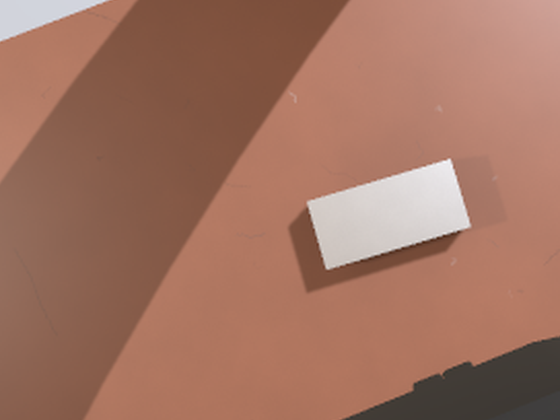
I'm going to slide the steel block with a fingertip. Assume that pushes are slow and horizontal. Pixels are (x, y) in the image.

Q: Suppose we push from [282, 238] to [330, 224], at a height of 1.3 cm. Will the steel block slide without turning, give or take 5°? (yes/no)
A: yes
